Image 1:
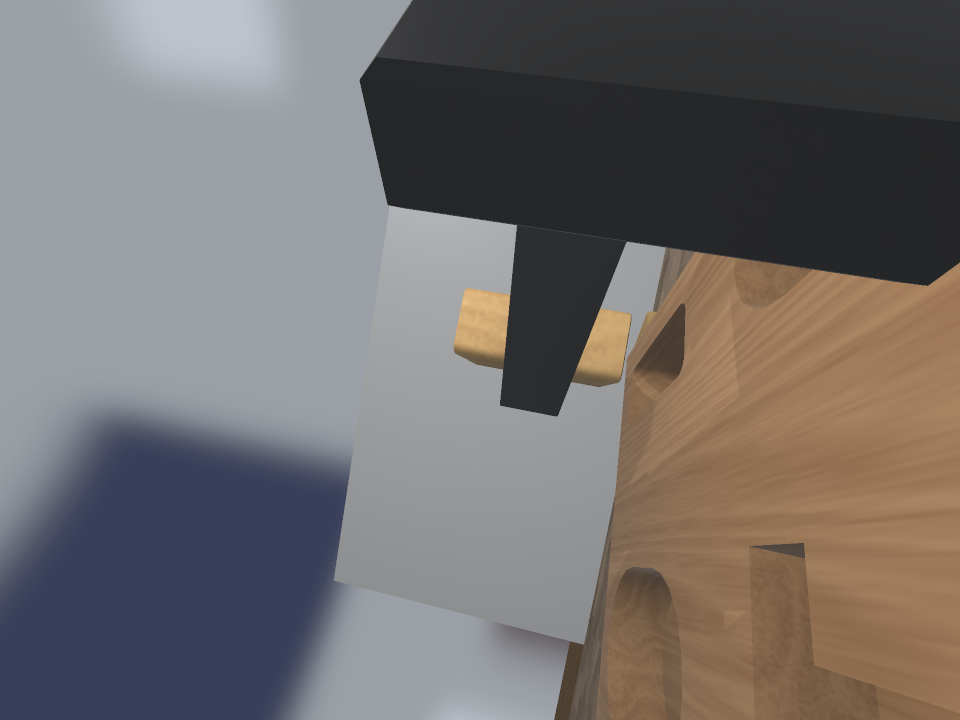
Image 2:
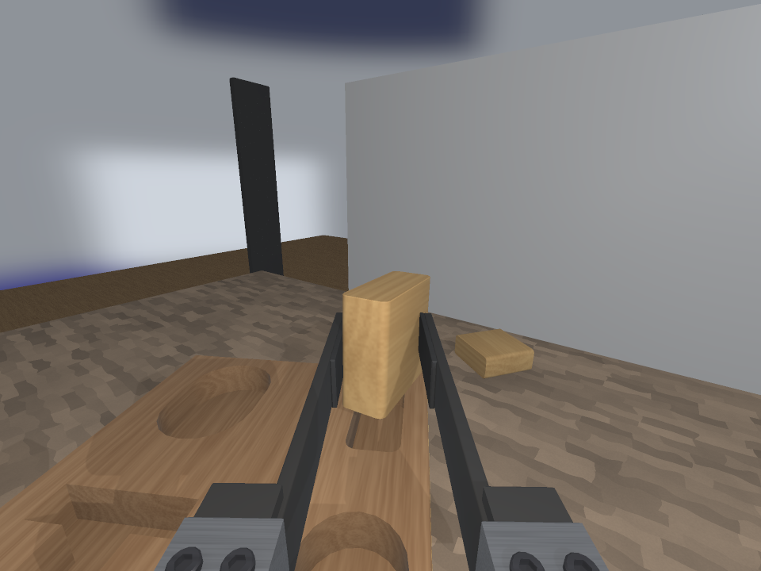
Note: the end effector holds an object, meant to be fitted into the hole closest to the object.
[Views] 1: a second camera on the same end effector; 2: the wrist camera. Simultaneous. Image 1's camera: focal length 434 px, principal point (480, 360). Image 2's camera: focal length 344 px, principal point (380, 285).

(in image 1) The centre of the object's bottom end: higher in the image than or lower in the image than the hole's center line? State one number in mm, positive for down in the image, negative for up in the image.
-2.6
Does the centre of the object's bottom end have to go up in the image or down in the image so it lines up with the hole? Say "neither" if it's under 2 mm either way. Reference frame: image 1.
down
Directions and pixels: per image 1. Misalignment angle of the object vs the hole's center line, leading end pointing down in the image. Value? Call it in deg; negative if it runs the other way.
-0.2
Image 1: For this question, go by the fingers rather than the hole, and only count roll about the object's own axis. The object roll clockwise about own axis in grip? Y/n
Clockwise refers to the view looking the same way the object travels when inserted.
yes
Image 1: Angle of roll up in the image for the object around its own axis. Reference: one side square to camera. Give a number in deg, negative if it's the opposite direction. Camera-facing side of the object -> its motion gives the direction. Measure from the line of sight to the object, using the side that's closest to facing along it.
7.2
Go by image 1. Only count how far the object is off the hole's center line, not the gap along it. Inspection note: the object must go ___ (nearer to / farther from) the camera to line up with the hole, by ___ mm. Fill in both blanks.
Nearer to, 2.7 mm
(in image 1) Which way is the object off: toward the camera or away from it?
Away from the camera, 2.7 mm.
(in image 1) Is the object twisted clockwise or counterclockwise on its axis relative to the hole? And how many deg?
20.4° clockwise
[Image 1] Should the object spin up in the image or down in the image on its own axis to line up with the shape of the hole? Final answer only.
up
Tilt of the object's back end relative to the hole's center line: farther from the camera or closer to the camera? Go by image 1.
farther
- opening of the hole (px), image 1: (653, 370)
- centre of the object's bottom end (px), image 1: (613, 355)
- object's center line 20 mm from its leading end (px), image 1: (553, 345)
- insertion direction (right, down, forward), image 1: [0.98, 0.18, -0.12]
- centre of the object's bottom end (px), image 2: (387, 384)
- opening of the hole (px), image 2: (379, 409)
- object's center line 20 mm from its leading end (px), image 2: (388, 345)
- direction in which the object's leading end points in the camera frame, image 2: [-0.03, 0.96, 0.26]
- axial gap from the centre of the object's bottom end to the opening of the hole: 12.9 mm
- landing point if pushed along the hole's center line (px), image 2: (386, 408)
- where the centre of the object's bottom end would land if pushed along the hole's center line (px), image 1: (652, 362)
